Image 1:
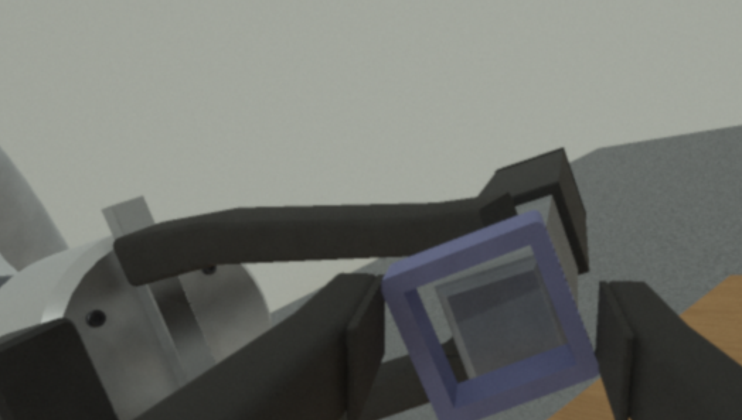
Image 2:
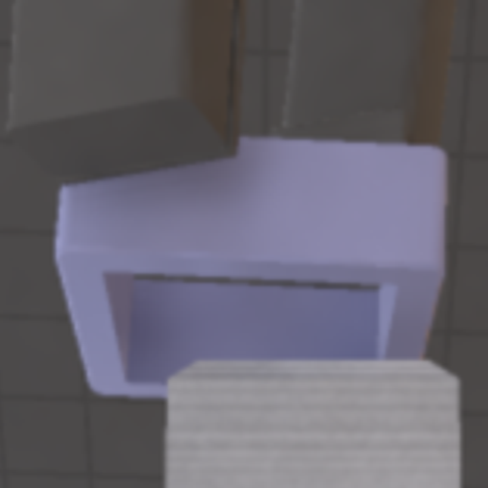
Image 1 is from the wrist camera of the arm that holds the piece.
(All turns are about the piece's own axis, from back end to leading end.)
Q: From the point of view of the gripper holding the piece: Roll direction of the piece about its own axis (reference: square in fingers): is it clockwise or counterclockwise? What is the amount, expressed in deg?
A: 23° counterclockwise
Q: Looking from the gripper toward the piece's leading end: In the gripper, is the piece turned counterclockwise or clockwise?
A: counterclockwise
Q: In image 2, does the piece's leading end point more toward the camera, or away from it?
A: toward
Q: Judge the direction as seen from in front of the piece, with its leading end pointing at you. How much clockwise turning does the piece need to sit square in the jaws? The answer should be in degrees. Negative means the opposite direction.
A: -23
